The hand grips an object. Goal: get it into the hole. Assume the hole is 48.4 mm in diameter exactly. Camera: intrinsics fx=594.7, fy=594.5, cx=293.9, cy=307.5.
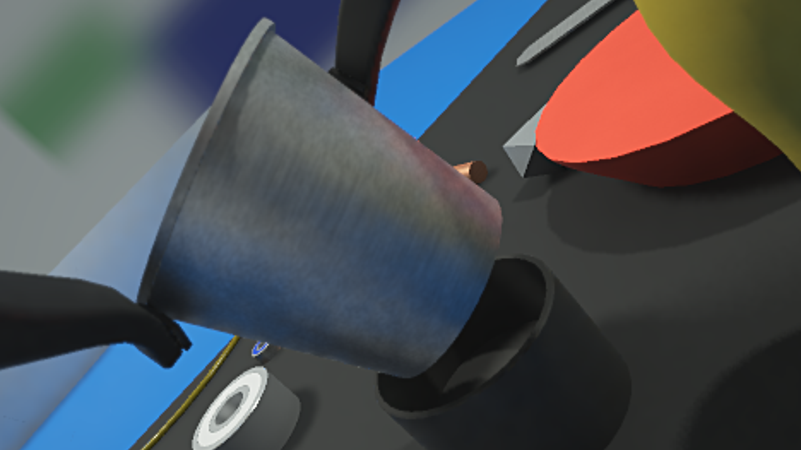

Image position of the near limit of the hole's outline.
(493, 375)

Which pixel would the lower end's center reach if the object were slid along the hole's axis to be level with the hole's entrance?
(476, 325)

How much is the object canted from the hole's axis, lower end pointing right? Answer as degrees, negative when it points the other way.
+21

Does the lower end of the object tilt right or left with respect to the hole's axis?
Right

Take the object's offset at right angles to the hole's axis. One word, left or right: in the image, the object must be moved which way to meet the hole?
left

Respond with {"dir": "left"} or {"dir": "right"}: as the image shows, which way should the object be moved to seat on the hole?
{"dir": "left"}

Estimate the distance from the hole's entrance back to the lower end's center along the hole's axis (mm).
14 mm

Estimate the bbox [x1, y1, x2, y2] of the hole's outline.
[377, 258, 546, 411]

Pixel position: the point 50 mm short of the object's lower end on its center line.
(239, 191)

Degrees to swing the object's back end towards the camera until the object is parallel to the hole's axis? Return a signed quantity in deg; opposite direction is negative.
+5

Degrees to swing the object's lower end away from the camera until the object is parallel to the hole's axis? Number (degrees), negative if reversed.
+5

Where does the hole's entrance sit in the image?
(454, 330)

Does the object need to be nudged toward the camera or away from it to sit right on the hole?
Away from it

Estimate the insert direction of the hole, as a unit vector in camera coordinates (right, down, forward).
[0.69, 0.66, 0.30]

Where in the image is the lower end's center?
(440, 286)
